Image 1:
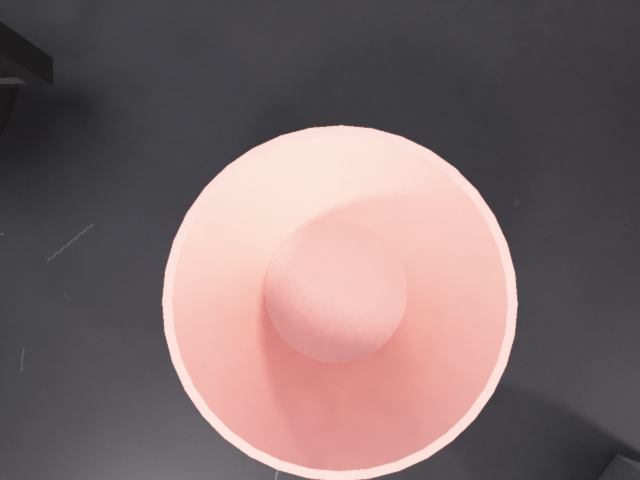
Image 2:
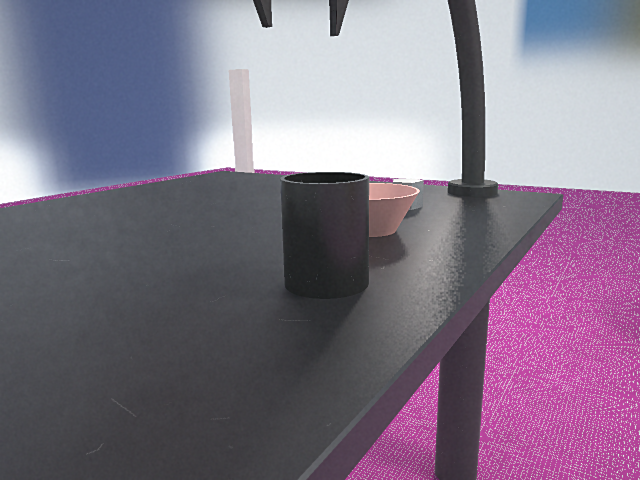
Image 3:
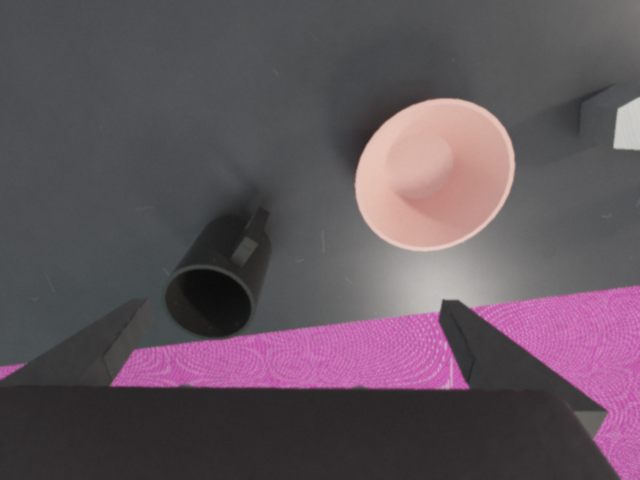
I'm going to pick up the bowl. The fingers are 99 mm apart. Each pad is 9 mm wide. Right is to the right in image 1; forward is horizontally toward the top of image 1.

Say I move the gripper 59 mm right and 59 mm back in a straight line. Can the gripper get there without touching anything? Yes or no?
Yes
